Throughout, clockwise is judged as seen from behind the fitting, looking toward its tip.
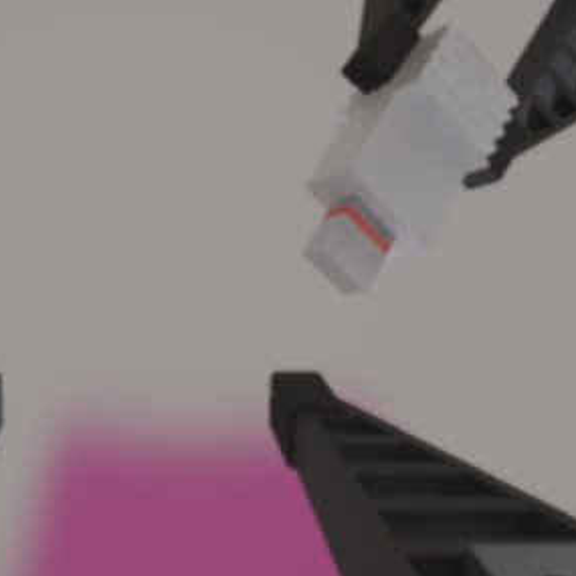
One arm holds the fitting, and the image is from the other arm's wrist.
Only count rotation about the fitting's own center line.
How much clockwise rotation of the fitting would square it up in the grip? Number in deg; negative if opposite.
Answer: 7
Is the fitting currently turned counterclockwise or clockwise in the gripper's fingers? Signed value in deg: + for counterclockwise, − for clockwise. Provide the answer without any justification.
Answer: 7
